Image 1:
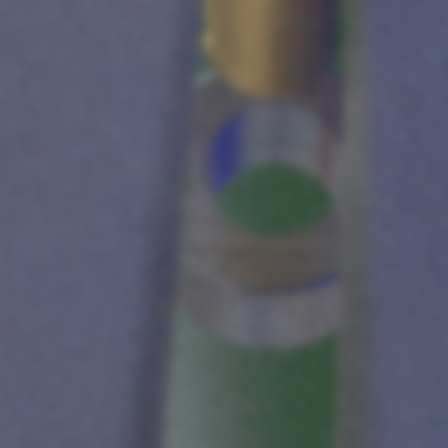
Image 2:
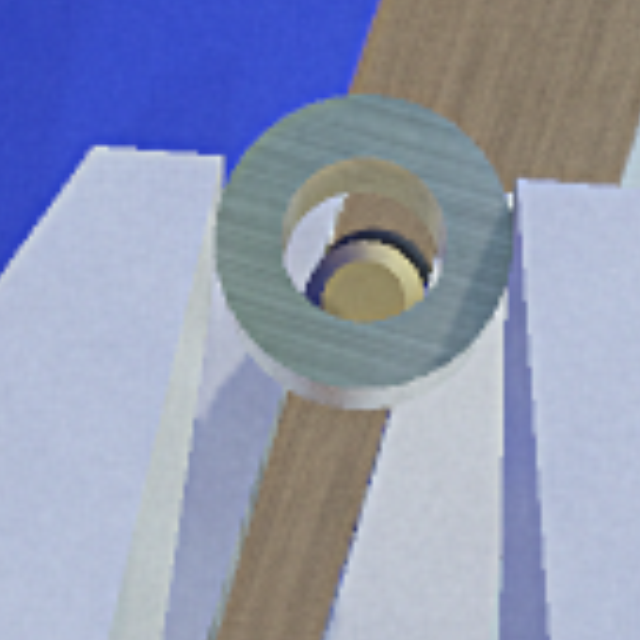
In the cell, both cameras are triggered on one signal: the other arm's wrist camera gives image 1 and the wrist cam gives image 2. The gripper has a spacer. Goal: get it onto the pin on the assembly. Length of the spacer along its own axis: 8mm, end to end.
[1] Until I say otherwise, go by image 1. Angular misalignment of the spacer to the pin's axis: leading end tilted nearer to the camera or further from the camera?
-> Nearer

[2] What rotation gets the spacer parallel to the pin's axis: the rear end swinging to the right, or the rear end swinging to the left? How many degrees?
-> 1° left

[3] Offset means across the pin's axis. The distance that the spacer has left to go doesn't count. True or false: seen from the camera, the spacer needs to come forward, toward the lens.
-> True

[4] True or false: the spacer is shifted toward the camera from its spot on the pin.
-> False
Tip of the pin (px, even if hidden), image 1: (271, 57)
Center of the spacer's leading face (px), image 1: (273, 168)
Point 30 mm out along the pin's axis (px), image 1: (253, 379)
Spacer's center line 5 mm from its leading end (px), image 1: (273, 207)
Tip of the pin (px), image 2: (363, 302)
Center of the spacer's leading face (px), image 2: (361, 268)
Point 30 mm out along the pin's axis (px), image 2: (352, 315)
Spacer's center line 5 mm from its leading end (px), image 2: (363, 249)
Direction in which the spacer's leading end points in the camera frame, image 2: [-0.05, 0.32, 0.95]
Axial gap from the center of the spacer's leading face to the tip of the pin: 12 mm
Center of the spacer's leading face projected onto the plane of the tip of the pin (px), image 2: (365, 267)
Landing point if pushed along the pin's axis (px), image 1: (281, 29)

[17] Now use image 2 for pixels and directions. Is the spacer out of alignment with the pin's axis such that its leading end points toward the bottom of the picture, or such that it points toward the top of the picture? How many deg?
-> 11° down
